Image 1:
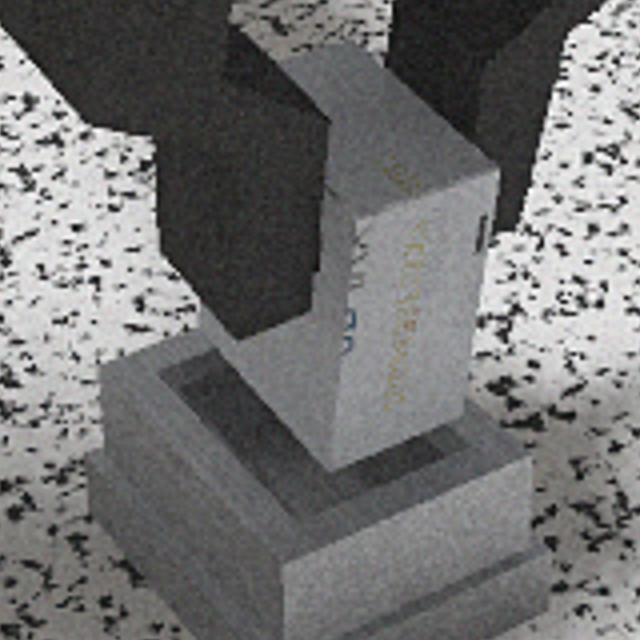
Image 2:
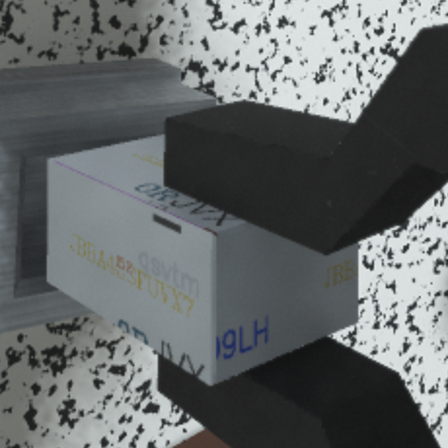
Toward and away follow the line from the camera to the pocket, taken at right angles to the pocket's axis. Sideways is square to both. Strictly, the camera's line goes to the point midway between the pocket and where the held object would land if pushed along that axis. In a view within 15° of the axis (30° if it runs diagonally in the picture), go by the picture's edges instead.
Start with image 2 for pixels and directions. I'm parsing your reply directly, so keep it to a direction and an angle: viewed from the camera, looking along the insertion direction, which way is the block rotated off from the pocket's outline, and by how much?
counterclockwise 2°
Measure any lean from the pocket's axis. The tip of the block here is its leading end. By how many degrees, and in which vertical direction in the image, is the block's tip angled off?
6° down
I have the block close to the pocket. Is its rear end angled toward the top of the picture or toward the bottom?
Top
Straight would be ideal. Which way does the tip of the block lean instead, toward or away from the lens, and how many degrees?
Toward the lens, 5°
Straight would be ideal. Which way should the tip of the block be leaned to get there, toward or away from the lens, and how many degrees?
Away from the lens, 5°
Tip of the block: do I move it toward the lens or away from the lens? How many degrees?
Away from the lens, 5°
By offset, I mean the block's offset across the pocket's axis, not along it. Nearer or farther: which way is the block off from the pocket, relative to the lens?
Nearer
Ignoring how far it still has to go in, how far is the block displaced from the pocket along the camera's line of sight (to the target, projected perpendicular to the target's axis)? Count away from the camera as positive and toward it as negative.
-2 mm
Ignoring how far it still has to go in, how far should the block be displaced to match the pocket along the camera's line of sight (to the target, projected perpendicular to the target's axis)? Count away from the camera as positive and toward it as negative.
+2 mm
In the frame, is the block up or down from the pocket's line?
It's up from the line in the frame.
